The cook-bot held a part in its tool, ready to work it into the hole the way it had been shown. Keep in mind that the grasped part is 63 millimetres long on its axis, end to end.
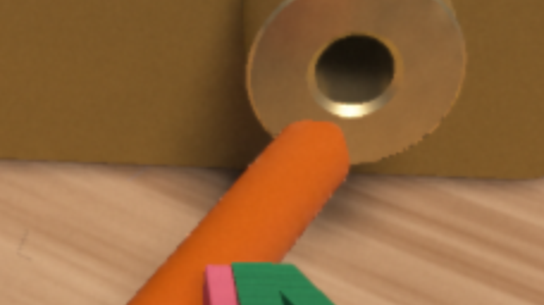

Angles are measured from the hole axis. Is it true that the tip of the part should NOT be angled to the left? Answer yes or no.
no
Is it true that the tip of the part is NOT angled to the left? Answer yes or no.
yes
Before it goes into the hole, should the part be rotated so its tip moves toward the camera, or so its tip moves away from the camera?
It should be rotated so its tip moves toward the camera.
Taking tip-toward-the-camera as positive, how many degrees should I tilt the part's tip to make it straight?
9 degrees
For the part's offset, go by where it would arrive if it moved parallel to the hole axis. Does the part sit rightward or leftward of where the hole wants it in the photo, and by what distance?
Leftward, 3.7 mm
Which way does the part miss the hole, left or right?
left
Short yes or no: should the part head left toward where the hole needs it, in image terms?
No
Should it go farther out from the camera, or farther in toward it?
Farther in toward the camera, 1.6 mm.
